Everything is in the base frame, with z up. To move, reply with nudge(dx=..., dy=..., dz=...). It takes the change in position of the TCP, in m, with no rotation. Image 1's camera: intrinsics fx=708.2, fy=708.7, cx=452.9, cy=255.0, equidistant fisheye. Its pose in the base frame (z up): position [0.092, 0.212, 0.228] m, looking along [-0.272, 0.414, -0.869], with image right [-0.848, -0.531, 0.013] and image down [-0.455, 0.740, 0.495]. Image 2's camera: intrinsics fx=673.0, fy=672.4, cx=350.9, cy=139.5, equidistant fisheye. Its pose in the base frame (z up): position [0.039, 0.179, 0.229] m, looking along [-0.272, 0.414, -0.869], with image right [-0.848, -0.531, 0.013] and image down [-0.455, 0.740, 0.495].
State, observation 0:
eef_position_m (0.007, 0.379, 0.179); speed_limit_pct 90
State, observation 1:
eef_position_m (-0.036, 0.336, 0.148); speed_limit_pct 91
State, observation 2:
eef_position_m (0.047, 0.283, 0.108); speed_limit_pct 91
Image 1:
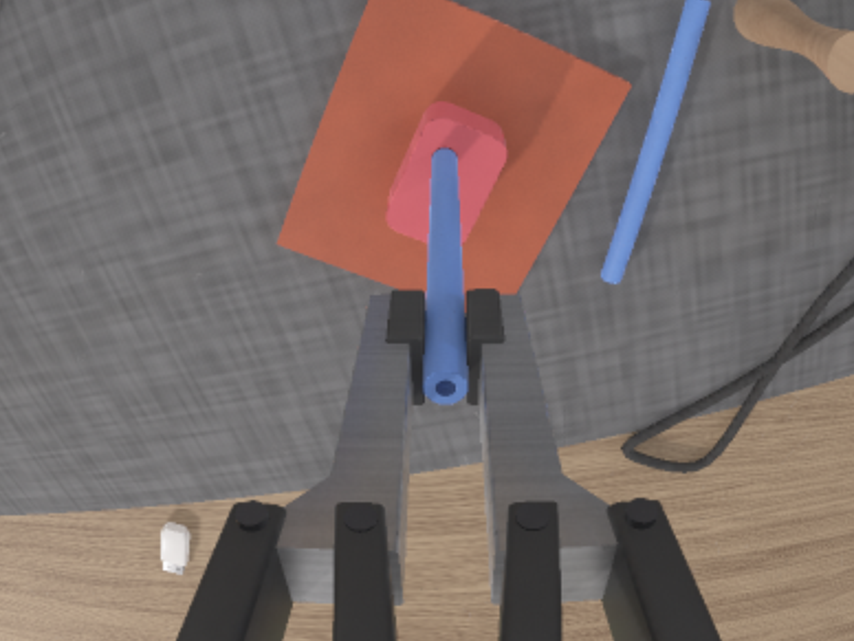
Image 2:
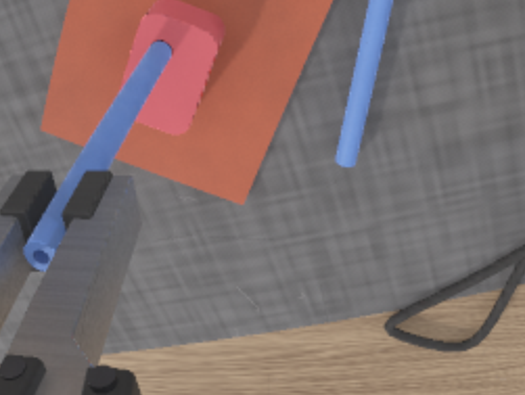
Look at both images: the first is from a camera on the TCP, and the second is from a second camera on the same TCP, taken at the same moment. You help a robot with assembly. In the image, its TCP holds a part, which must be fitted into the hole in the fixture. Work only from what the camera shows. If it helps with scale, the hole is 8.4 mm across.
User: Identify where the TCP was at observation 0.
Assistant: (0.007, 0.379, 0.179)
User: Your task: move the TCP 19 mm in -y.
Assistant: nudge(dx=0.000, dy=-0.019, dz=0.000)
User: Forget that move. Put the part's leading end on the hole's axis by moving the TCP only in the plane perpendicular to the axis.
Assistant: nudge(dx=0.000, dy=0.000, dz=0.000)
